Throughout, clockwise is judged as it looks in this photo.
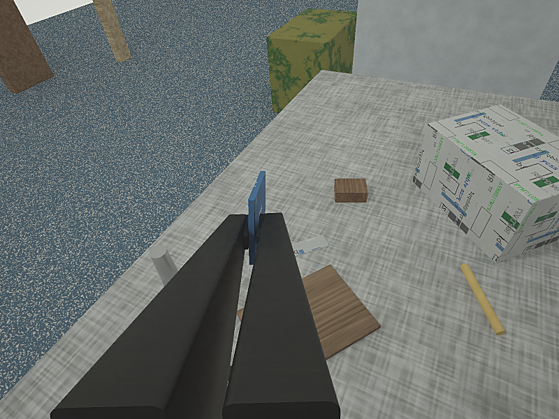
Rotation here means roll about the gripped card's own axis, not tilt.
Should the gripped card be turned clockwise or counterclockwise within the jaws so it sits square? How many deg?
counterclockwise, 3.7°
